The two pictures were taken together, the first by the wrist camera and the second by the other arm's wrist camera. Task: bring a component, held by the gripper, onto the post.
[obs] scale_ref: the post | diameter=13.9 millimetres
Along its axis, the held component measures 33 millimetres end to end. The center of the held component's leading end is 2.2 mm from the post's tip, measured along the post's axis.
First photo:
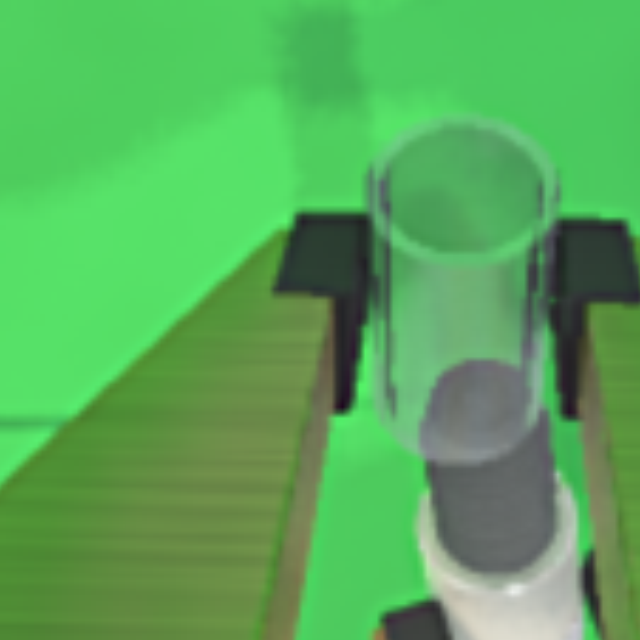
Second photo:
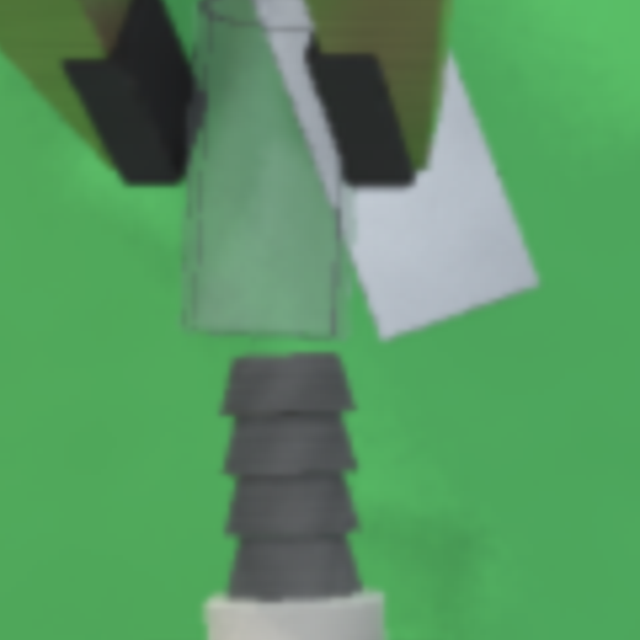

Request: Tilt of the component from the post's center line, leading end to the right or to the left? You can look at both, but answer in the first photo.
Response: Left
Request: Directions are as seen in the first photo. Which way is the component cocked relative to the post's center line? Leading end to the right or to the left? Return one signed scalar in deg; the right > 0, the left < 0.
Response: -5
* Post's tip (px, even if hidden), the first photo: (481, 403)
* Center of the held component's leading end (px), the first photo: (456, 390)
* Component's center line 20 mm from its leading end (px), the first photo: (460, 273)
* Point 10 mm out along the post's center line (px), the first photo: (475, 348)
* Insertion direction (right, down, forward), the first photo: [0.08, 0.70, 0.71]
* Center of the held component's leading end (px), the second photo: (263, 335)
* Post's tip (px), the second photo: (286, 356)
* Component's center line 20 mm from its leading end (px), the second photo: (274, 136)
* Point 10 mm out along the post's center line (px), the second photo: (282, 256)
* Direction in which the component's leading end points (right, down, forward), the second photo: [-0.05, 1.00, 0.03]
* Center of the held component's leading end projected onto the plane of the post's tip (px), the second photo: (264, 357)
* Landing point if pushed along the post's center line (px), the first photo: (458, 402)
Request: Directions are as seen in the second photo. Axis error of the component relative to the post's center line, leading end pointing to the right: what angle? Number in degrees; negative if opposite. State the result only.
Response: -5
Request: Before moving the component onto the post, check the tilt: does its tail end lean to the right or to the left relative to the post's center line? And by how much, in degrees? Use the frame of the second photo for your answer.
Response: 5 deg right
